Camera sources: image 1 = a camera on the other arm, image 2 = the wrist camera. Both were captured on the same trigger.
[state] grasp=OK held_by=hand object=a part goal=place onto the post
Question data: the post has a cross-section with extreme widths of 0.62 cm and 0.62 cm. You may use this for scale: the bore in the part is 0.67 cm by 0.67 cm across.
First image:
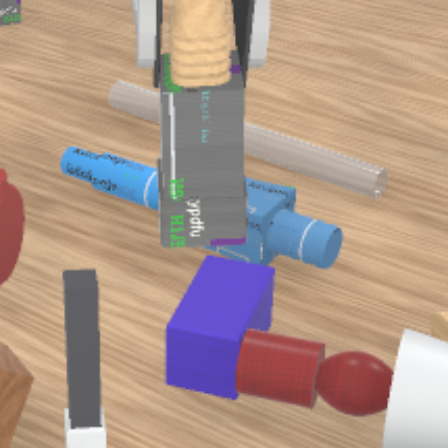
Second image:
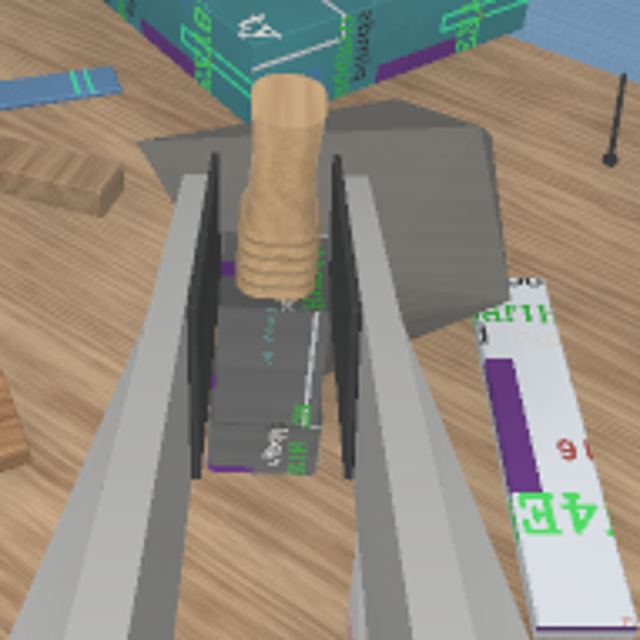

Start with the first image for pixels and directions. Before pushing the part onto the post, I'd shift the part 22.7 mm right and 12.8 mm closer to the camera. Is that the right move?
No. That move goes the wrong way. Roll the part 6° counterclockwise, as seen from its rear end. Move the part 22.7 mm left and 12.8 mm closer to the camera. Then push it straight on.
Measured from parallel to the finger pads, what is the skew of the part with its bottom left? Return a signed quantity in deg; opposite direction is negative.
-3
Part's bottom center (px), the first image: [201, 223]
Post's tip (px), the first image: [80, 278]
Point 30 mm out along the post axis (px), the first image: [75, 134]
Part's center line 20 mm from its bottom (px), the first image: [200, 131]
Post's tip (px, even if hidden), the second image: [405, 391]
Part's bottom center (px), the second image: [262, 432]
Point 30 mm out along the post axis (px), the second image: [426, 251]
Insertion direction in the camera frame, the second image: [-0.04, 0.76, 0.65]
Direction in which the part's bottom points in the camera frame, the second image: [-0.08, 0.78, 0.63]
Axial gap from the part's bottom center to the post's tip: 4.0 mm
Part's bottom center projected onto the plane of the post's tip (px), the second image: [261, 449]
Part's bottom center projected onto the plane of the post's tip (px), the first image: [201, 241]
